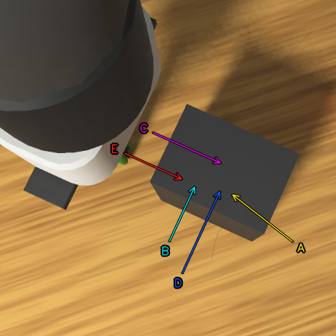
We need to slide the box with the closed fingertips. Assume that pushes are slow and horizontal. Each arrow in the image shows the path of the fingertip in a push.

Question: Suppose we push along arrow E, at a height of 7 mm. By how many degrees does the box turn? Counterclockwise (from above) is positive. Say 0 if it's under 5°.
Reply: 0
